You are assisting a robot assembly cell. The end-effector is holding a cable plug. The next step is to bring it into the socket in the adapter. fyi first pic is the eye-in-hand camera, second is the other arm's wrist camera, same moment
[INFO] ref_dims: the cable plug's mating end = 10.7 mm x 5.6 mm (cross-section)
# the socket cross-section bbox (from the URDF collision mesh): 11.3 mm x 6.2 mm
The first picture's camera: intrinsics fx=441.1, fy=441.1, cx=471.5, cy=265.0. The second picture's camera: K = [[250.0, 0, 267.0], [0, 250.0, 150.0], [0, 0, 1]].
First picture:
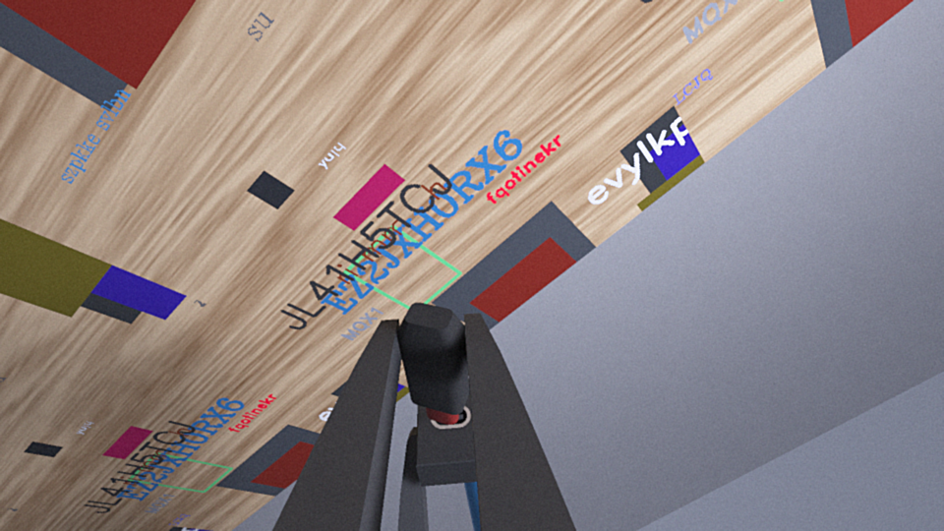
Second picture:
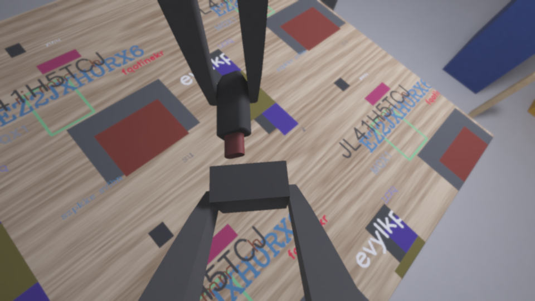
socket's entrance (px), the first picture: [450, 416]
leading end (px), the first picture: [442, 415]
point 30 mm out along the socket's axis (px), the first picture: [444, 364]
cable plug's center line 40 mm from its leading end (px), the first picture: [431, 337]
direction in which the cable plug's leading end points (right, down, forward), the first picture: [0.03, 0.74, 0.67]
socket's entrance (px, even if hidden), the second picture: [240, 174]
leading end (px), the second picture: [234, 156]
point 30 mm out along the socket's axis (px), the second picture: [238, 121]
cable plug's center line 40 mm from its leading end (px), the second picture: [232, 88]
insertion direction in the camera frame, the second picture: [0.07, 0.92, -0.38]
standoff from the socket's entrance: 8.4 mm
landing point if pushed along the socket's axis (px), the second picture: [235, 172]
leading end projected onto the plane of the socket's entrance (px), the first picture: [444, 427]
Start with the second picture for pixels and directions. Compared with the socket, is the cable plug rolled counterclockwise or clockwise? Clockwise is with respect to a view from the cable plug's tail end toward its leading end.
clockwise
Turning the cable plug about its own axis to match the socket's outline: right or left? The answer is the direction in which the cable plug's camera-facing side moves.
right
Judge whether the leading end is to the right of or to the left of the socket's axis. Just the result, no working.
left
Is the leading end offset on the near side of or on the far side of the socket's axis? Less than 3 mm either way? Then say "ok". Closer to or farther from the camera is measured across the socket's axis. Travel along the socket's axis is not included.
near side
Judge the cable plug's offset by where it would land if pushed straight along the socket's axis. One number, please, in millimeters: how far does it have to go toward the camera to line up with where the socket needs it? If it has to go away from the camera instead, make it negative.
-3.7 mm
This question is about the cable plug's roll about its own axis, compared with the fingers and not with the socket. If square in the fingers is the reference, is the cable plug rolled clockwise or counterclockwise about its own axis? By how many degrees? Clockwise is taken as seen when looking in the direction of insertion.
clockwise, 22°
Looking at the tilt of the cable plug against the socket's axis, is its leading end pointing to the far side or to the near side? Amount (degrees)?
0°
